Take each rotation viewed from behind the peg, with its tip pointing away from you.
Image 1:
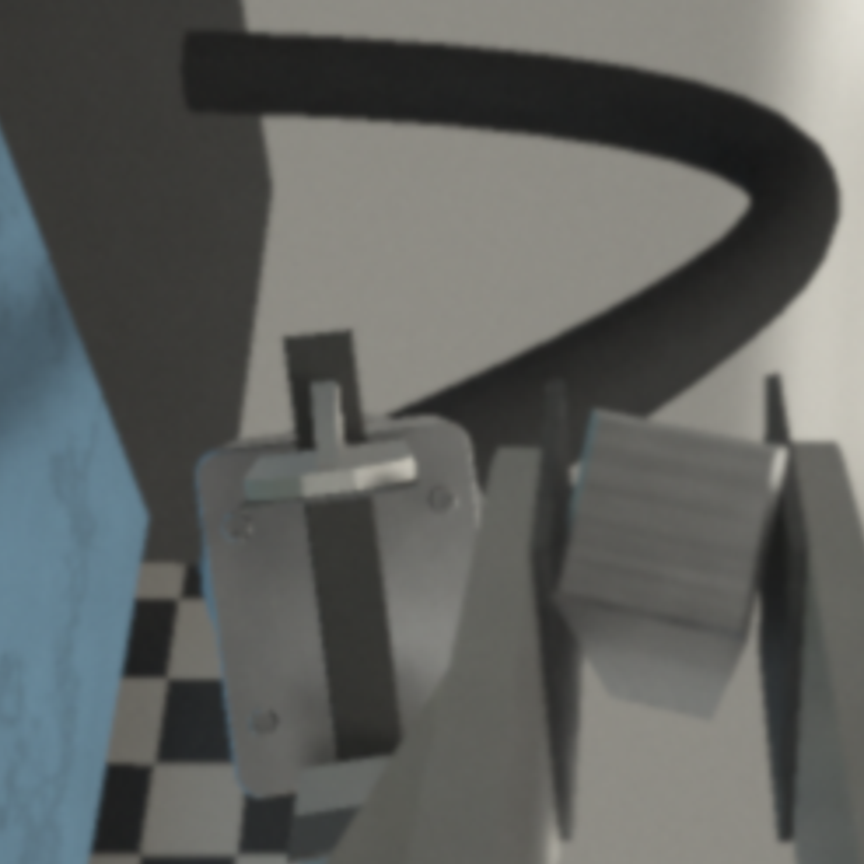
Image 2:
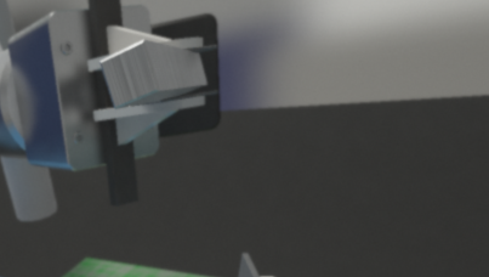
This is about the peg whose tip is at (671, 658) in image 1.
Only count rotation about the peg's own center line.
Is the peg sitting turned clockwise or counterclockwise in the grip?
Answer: Clockwise

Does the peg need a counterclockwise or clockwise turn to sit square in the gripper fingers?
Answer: Counterclockwise
